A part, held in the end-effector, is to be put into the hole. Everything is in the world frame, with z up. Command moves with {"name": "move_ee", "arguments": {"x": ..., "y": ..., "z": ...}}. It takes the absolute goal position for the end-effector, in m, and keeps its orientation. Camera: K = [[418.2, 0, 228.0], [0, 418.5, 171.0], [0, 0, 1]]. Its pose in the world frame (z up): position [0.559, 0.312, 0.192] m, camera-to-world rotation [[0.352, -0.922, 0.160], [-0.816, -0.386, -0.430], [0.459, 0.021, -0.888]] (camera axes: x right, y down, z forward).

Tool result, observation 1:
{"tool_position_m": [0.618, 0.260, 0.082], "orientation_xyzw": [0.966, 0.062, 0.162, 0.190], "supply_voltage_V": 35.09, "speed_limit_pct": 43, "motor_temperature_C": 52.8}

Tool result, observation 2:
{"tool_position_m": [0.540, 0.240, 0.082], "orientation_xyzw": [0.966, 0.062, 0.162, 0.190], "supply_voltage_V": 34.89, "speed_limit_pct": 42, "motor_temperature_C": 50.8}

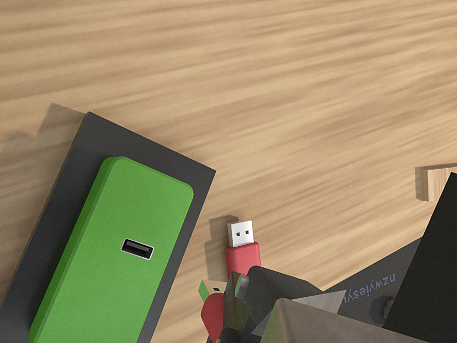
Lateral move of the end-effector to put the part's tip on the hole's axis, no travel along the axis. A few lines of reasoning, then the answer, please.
Now at [0.540, 0.240, 0.082]
Move by [0.000, 0.017, 0.000]
x: 0.540 + 0.000 = 0.540
y: 0.240 + 0.017 = 0.257
z: 0.082 + 0.000 = 0.082
Answer: {"name": "move_ee", "arguments": {"x": 0.540, "y": 0.257, "z": 0.082}}
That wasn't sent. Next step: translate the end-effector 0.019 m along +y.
{"name": "move_ee", "arguments": {"x": 0.540, "y": 0.259, "z": 0.082}}
